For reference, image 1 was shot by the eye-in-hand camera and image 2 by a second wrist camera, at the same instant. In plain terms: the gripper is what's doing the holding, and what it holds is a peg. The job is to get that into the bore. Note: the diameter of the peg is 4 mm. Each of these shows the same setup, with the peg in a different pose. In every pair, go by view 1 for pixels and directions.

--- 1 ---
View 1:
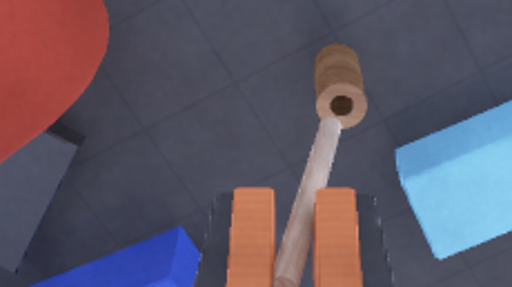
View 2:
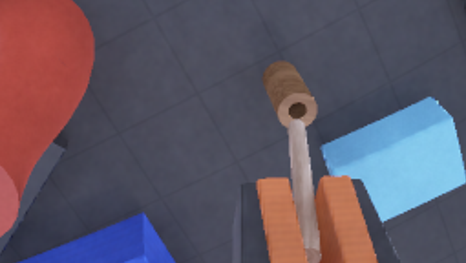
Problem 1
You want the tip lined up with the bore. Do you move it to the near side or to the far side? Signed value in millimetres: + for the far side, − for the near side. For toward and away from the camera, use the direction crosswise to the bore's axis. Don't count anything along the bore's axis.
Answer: +0.8

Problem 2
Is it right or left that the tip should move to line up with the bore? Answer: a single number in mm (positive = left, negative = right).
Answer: -2.5

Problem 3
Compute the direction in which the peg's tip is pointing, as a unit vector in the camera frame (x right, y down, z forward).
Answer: [0.16, -0.31, 0.94]

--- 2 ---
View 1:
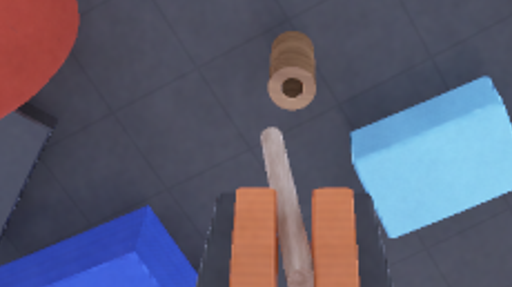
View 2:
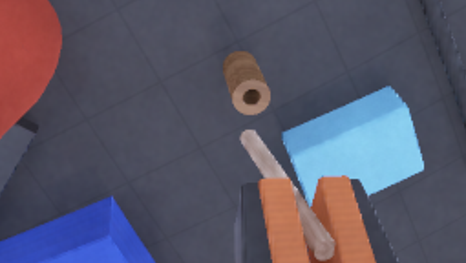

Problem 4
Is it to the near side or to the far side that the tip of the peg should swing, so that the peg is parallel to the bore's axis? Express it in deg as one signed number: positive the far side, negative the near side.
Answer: -5

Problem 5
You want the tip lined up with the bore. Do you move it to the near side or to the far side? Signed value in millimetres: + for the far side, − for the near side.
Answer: -1.4

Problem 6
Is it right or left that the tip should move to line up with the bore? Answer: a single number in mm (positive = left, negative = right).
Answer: -3.7

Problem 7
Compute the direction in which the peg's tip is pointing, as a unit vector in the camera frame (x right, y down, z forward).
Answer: [-0.12, -0.24, 0.96]
